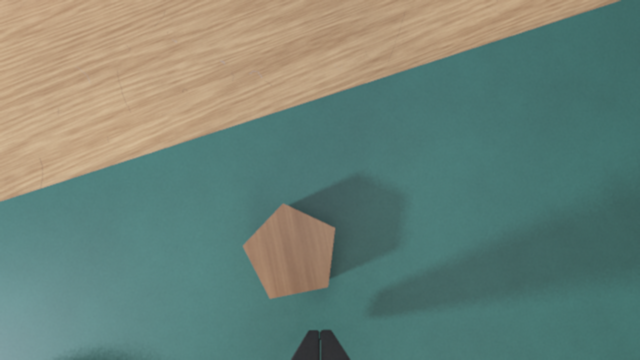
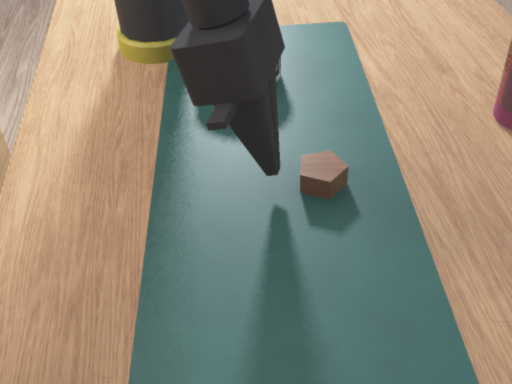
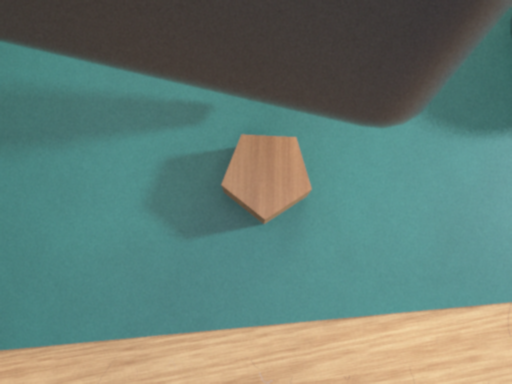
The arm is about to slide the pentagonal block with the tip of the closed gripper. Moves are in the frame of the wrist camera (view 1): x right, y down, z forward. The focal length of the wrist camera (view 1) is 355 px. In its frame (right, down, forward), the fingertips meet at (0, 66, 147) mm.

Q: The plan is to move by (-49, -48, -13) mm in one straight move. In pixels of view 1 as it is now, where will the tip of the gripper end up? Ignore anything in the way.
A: (190, 228)

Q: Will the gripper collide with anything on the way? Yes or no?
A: No
